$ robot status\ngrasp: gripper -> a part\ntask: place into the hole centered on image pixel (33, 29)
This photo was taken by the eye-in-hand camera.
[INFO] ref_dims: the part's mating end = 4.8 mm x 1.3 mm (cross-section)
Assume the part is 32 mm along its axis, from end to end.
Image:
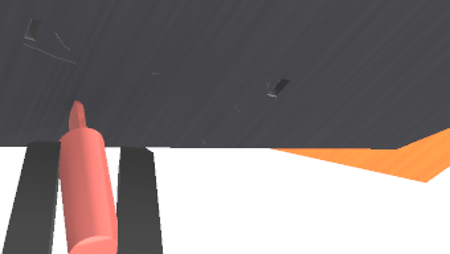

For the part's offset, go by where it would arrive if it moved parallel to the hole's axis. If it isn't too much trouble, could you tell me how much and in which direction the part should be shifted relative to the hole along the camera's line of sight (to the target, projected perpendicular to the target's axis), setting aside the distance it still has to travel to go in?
20.1 mm toward the camera
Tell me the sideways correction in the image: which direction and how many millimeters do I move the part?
Left, 8.4 mm
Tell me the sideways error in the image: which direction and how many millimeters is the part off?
Right, 8.4 mm
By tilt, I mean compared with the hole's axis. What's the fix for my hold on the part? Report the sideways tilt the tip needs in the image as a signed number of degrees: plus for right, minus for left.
9°
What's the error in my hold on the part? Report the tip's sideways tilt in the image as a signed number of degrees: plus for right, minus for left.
-9°
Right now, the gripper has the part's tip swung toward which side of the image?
Left
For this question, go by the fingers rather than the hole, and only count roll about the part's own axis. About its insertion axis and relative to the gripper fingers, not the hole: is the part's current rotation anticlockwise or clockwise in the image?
clockwise
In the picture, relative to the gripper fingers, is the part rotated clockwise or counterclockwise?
It's rotated clockwise.
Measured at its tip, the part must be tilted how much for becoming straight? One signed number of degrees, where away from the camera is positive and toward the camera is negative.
-14°
